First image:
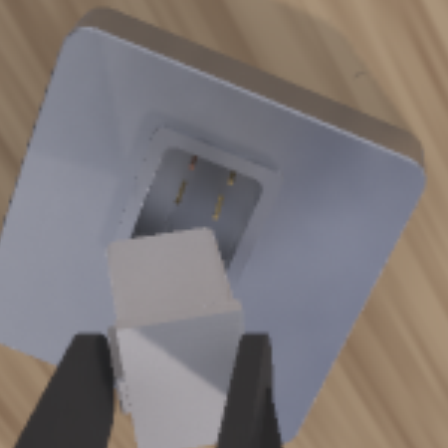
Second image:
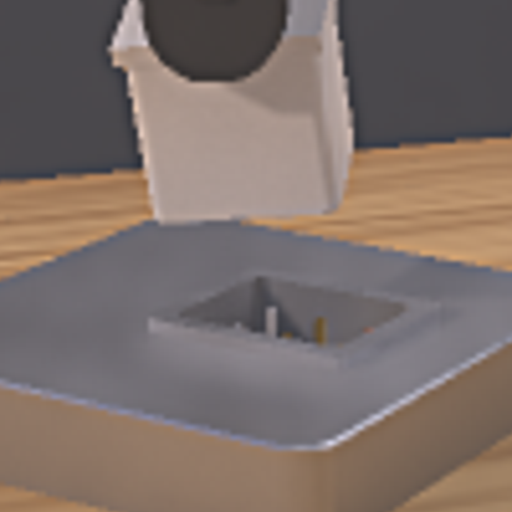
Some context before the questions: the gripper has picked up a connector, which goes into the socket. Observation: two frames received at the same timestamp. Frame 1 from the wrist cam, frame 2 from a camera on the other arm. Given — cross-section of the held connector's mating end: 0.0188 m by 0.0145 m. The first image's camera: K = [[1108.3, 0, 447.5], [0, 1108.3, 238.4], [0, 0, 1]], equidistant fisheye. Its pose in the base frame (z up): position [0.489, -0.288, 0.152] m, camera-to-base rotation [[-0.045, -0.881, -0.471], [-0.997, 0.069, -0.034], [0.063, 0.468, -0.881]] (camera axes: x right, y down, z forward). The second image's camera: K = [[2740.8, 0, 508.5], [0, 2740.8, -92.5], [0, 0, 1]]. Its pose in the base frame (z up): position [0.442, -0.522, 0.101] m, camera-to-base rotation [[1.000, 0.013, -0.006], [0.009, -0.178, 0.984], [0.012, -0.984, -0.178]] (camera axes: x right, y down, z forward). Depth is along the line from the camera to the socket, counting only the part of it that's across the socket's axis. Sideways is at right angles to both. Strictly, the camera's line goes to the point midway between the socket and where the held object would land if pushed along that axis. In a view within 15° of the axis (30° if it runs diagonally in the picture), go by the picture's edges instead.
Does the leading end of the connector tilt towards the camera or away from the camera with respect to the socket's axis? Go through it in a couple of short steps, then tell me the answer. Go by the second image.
If it were straight, the connector would be seen about 74° from end-on
It's seen about 59° from end-on
Its rear end leans 74 - 59 = 15° towards the camera, so its leading end points away from the camera
Answer: Away

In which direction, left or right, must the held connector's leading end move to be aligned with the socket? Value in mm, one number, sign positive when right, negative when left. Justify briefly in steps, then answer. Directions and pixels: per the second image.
Leading end at [256, 181], socket at [295, 310]
Gap along the axis ≈ 12.7 mm
Pushed straight in, it lands at [256, 302]
Its miss has a component of 38.9 px left
Scale that way ≈ 9.89 px/mm
Offset = 38.9 / 9.89 = 3.9 mm
Answer: 3.9

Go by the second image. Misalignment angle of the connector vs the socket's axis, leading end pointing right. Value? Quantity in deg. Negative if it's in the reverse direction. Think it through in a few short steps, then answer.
Leading end at [256, 181]
10 mm back along its center line: [241, 96]
If it were straight, that would be at [255, 85]
The difference has a component of 13.7 px left
At about 10.05 px/mm, that's 13.7 / 10.05 = 1.4 mm
Its rear end leans asin(1.4 / 10) = 8° that way, so its leading end points right
Answer: 8

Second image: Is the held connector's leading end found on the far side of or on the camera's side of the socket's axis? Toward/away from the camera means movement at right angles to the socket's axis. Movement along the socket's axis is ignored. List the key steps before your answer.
The second image: leading end at [256, 181], socket at [295, 310]
The first image: leading end at [166, 291], socket at [192, 220]
Let g be the gap along the axis, d the offset away from the second image's camera, and s the offset to the right in the second image
s ≈ -3.9 mm
In the second image it looks 13.0 mm out along the axis: 0.95 g + 0.32 d = 13.0
In the first image it looks -0.6 mm across the axis (right is positive): -0.87 d - 0.49 s = -0.6
Solving: g = 12.7 mm, d = 2.9 mm
Answer: Far side

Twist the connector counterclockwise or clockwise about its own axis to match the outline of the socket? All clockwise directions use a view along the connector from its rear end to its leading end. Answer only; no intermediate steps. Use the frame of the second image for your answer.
Clockwise

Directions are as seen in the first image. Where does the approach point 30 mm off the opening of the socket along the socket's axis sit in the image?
[158, 333]

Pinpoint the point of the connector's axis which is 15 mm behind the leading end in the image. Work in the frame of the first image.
[182, 359]

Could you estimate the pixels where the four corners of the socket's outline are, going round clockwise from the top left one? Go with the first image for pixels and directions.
[166, 143], [266, 183], [218, 292], [123, 255]

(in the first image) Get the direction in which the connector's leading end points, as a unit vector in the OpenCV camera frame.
[-0.33, -0.53, 0.78]

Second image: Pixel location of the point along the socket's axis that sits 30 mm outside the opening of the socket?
[295, 20]

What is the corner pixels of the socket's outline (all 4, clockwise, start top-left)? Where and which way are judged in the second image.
[172, 315], [258, 275], [416, 306], [336, 348]

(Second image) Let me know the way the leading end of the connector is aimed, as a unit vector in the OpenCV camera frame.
[0.10, 0.90, 0.43]

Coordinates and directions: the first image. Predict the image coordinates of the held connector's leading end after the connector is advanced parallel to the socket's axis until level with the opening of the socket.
[180, 247]
